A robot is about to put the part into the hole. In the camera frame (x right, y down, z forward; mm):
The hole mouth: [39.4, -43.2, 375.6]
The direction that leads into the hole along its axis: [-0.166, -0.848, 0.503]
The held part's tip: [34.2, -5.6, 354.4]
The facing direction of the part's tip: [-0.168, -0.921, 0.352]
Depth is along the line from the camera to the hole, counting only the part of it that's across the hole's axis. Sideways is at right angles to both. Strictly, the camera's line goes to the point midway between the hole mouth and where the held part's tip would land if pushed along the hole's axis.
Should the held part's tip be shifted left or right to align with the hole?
right

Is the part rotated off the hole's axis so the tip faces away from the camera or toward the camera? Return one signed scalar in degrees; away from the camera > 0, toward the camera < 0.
-9

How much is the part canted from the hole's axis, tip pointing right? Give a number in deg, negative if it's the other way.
2
